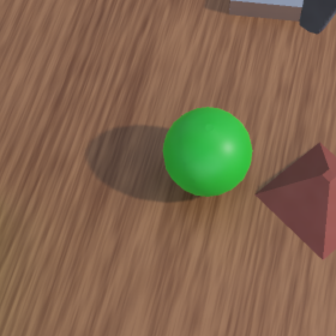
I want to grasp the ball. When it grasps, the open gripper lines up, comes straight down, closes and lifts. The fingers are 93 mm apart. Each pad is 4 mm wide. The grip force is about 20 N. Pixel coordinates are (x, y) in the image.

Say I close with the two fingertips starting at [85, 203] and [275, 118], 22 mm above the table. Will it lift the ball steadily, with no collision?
Yes.
